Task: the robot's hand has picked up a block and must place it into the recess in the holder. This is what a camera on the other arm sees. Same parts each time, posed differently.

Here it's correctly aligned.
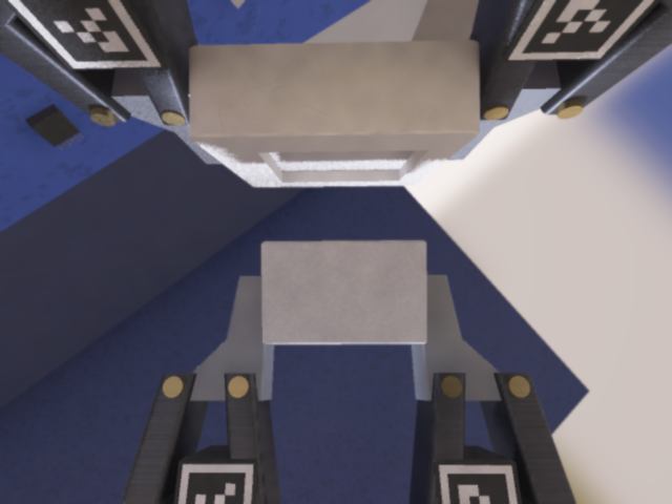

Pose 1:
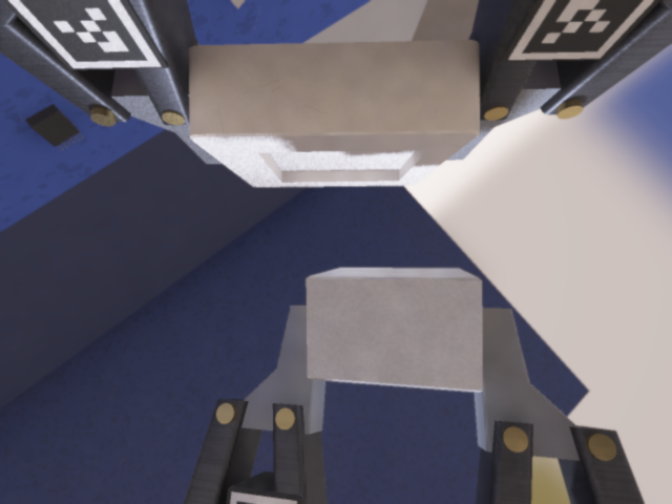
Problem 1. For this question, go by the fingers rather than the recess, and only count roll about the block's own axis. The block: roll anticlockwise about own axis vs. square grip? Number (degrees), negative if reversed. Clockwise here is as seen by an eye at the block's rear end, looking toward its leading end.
0.0
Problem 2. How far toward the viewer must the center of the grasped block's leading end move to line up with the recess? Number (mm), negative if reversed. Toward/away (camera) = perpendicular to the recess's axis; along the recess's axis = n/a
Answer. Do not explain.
-3
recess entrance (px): (341, 169)
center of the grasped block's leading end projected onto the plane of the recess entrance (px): (393, 165)

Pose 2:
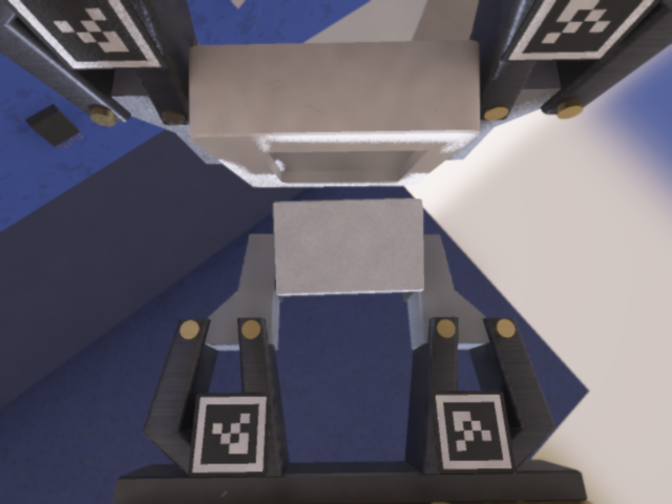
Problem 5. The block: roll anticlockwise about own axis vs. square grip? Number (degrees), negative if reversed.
0.0
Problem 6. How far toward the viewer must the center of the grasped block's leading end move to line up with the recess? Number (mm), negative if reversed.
8
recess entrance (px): (341, 169)
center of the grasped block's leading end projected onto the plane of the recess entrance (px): (342, 175)

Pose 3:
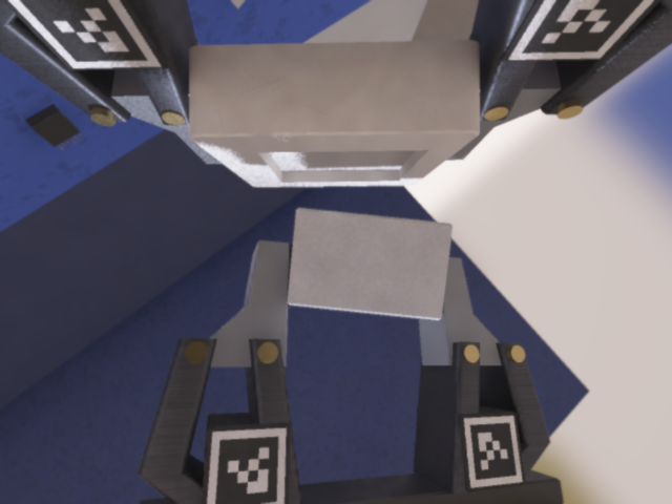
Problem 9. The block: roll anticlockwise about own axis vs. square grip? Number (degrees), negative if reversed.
16.8
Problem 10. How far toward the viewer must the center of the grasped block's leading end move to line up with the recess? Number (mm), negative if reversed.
5
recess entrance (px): (341, 169)
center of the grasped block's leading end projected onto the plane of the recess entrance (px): (366, 172)
